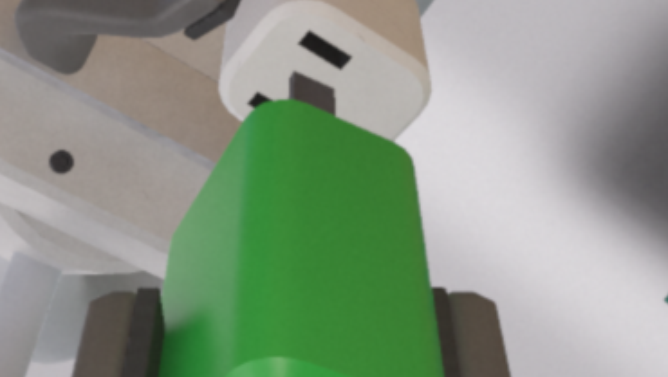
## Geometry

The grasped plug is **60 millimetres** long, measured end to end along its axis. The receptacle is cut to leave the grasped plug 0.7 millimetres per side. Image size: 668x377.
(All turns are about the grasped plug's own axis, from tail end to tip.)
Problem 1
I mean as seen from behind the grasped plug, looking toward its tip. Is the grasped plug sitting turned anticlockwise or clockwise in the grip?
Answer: Clockwise

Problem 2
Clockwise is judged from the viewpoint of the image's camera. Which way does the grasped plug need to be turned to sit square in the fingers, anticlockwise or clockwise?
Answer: Anticlockwise
